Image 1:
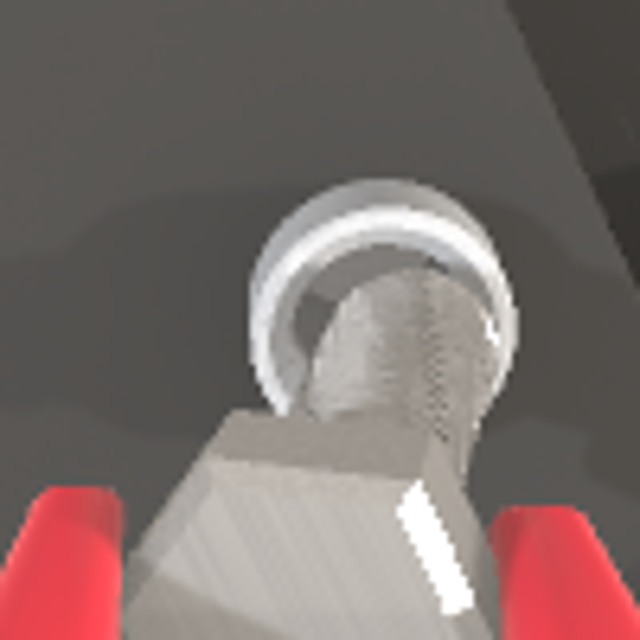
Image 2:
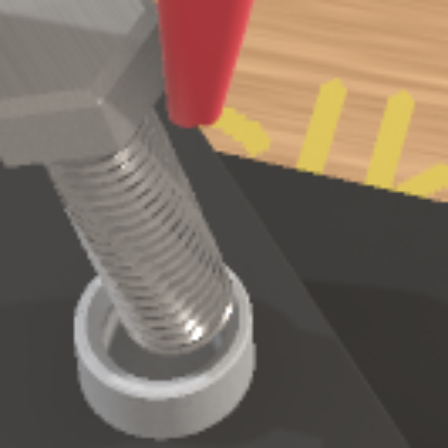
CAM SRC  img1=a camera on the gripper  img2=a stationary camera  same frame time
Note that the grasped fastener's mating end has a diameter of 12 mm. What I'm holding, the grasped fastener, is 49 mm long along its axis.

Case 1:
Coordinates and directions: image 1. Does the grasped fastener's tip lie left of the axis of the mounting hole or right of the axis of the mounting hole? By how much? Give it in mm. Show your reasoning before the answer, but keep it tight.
Tip at (413, 349), mounting hole at (383, 338)
Gap along the axis ≈ 2.2 mm
Pushed straight in, it lands at (410, 339)
Its miss has a component of 26.1 px right
Scale that way ≈ 14.63 px/mm
Offset = 26.1 / 14.63 = 1.8 mm
=> 1.8 mm right
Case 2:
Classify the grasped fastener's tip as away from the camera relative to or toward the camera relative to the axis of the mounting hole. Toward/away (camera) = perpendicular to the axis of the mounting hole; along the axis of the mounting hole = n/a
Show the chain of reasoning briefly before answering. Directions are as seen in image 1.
Image 1: tip at (413, 349), mounting hole at (383, 338)
Image 2: tip at (180, 307), mounting hole at (162, 319)
Let g be the gap along the axis, d the offset away from image 1's camera, and s the offset to the right in image 1
s ≈ 1.8 mm
In image 1 it looks 1.3 mm out along the axis: 0.32 g + 0.95 d - 0.01 s = 1.3
In image 2 it looks 1.0 mm out along the axis: 0.55 g - 0.82 d + 0.16 s = 1.0
Solving: g = 2.2 mm, d = 0.6 mm
=> Away
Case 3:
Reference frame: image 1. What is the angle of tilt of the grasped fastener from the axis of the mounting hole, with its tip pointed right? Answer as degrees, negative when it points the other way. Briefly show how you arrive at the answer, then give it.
Tip at (413, 349)
30 mm back along its center line: (348, 509)
If it were straight, that would be at (455, 510)
The difference has a component of 103.6 px left
At about 17.37 px/mm, that's 103.6 / 17.37 = 6.0 mm
Its back end leans asin(6.0 / 30) = 12° that way, so its tip points right
=> 12
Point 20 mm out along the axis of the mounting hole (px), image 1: (406, 436)
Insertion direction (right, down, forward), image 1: [0.09, -0.44, 0.89]
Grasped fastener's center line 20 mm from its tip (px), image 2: (129, 199)
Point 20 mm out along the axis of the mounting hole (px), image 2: (152, 207)
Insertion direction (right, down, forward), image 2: [-0.05, 0.70, 0.71]
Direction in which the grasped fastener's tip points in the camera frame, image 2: [0.16, 0.68, 0.72]
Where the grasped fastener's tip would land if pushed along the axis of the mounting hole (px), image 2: (181, 319)
